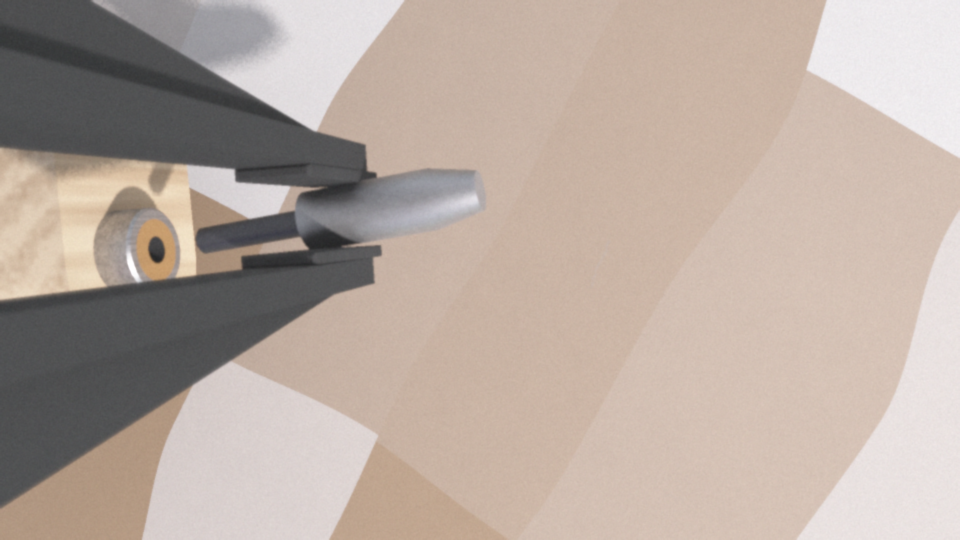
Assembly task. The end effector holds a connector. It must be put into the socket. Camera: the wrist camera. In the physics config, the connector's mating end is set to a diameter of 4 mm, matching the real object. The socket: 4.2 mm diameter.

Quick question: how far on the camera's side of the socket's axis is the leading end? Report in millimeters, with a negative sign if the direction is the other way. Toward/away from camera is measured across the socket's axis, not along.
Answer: 0.1
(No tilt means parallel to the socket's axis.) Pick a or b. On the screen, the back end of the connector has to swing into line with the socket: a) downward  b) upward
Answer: a
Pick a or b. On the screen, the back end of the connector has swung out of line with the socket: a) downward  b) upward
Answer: b
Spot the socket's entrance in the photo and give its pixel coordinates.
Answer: [156, 249]
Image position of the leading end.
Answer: [200, 241]
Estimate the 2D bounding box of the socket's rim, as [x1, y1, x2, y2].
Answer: [147, 236, 165, 263]
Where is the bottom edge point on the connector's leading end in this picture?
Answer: [202, 250]
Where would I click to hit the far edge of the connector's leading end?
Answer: [205, 240]
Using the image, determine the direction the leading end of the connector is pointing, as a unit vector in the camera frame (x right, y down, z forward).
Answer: [-0.96, 0.15, 0.23]
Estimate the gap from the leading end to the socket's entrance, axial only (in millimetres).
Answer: 7.7 mm
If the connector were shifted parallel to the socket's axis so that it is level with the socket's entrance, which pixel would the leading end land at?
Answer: [155, 245]
